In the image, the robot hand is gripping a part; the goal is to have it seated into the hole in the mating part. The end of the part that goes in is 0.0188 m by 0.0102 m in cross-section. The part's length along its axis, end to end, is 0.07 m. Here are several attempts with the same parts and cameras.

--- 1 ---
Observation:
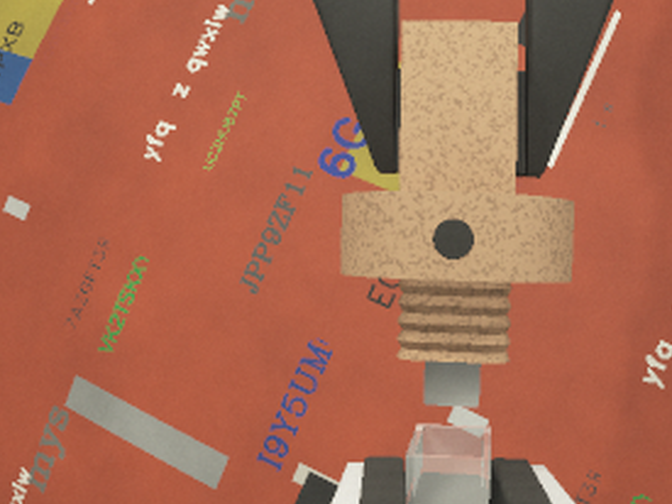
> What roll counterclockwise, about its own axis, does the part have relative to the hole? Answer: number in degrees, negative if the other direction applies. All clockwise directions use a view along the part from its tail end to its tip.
0

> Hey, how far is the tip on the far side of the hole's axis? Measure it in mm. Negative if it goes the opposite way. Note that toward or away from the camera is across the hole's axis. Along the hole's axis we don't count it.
0.0

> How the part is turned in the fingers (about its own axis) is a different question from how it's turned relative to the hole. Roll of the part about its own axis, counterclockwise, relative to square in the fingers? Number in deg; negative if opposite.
0

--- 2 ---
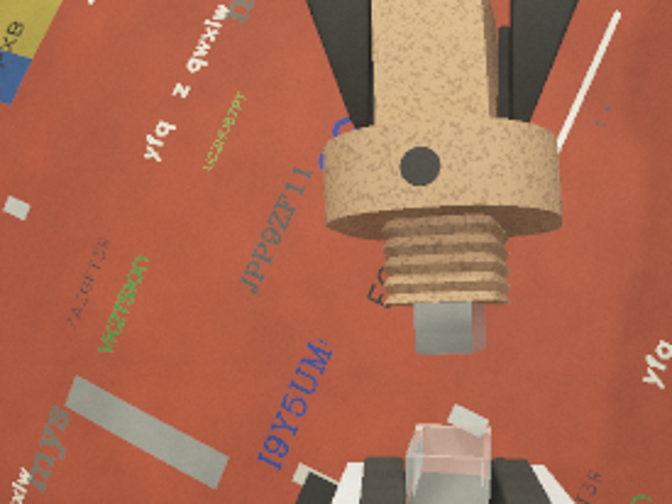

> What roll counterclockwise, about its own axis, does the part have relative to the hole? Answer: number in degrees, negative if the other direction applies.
-8

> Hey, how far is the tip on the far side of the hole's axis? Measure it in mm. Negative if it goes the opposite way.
-4.4

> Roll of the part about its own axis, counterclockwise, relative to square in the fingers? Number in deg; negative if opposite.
-8

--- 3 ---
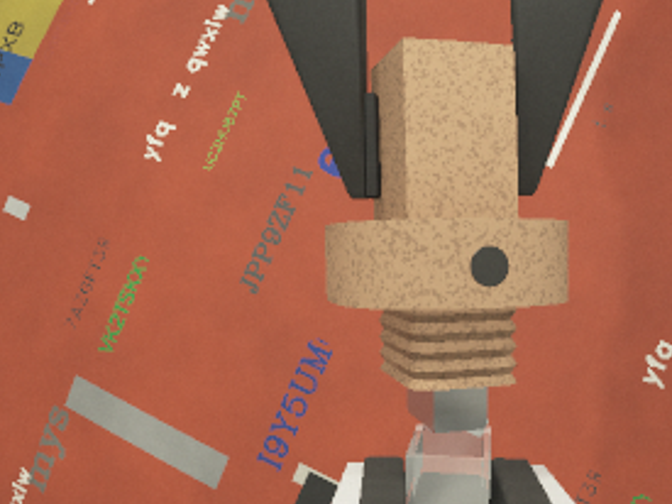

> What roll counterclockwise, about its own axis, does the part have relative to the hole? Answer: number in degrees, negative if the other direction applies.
+21

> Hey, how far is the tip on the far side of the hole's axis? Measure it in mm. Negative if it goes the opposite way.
-2.2

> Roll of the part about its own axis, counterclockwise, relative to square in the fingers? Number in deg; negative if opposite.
+23

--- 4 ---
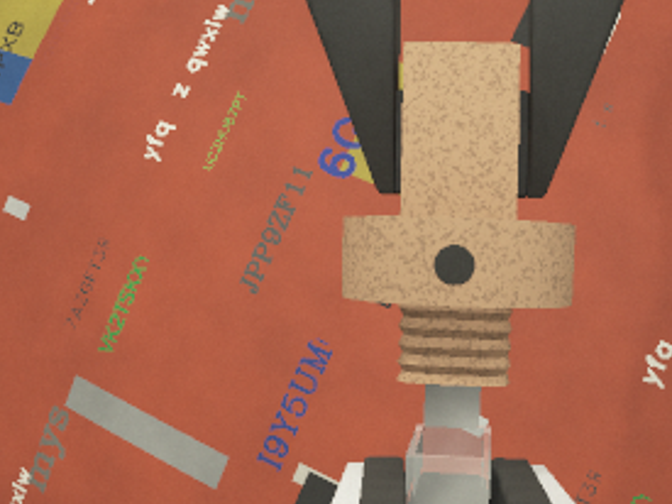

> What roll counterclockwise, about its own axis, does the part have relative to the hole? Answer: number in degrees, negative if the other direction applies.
0

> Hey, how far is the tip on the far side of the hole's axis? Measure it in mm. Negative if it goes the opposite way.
-0.1

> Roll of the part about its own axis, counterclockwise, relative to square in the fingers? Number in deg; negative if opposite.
+2
